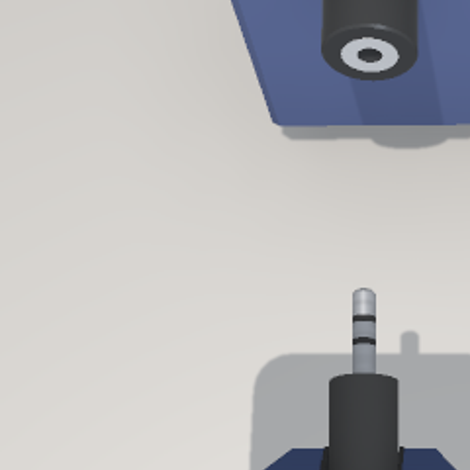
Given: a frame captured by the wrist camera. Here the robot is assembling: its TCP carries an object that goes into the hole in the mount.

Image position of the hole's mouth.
[369, 55]
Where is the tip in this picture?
[364, 290]
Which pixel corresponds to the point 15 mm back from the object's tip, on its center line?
[364, 388]
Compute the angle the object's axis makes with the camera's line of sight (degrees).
71.1
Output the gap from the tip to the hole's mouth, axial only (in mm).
41
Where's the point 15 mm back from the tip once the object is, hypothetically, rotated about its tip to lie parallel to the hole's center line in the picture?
[362, 387]
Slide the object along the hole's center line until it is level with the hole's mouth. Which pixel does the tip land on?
[368, 45]
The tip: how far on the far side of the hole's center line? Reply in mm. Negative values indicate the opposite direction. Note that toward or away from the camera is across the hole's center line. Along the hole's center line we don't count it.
-3
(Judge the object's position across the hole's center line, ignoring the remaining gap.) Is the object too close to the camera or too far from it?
Too close
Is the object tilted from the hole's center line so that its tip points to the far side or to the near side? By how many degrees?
1.8° to the near side
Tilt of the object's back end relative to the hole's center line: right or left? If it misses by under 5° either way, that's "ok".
ok
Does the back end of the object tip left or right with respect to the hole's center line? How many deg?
0.9° right
